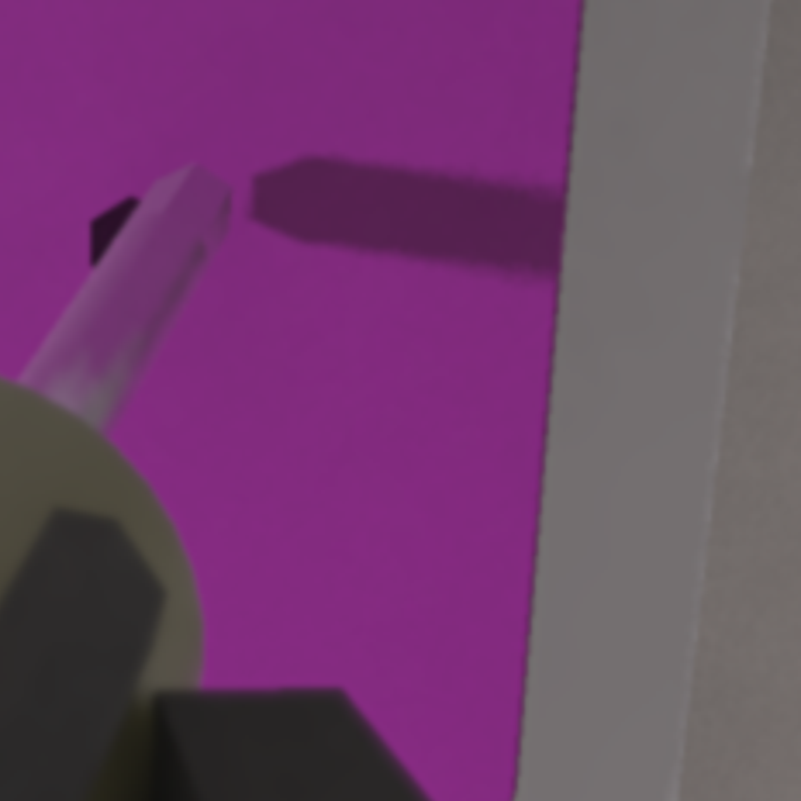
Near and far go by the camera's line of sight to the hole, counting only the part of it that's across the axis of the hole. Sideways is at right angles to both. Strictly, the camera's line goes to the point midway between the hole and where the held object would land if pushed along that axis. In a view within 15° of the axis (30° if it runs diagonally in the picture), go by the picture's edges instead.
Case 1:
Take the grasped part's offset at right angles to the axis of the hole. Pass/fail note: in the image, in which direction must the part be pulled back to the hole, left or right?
Left
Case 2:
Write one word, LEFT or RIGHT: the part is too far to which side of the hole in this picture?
RIGHT
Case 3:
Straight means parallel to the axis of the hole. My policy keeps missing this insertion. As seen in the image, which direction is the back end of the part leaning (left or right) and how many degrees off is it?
Left, 16 degrees
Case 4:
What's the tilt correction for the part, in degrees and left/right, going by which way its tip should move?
16° left
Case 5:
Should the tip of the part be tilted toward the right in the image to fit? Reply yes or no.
no
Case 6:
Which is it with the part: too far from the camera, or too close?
Too close to the camera, 1.1 mm.
